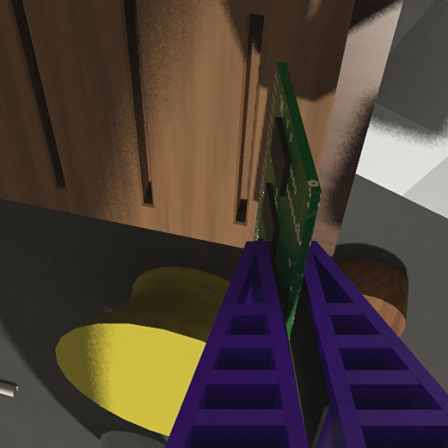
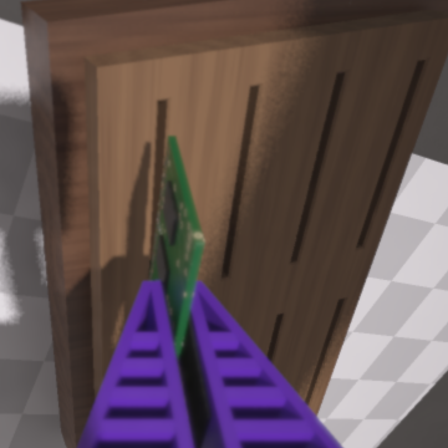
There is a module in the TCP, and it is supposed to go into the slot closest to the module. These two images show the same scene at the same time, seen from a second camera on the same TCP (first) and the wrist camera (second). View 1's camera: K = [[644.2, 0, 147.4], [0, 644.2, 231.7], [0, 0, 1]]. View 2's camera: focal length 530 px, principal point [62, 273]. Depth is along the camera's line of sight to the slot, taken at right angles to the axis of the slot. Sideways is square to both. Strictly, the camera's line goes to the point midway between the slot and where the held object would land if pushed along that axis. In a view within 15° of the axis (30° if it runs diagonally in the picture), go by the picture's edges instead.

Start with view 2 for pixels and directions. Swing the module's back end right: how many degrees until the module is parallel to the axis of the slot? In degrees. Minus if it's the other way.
18
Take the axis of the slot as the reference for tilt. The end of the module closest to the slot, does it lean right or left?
It leans right.
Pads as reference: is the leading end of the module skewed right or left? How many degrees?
0°
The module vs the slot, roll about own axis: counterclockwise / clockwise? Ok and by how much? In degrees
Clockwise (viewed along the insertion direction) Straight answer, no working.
clockwise, 1°
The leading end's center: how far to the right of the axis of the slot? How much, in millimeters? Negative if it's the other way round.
-5.0
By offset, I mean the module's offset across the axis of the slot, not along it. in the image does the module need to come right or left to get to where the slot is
right
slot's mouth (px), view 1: [246, 137]
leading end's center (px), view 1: [263, 191]
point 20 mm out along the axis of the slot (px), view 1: [226, 205]
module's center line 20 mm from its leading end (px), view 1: [276, 264]
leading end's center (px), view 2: [157, 241]
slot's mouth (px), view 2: [157, 210]
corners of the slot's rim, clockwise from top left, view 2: [158, 102], [168, 100], [156, 294], [148, 296]
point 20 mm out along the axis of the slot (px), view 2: [191, 249]
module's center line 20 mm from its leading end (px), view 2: [167, 301]
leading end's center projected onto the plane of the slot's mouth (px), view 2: [135, 213]
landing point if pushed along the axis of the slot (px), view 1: [276, 143]
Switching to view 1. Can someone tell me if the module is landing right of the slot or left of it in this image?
It's landing right of it.
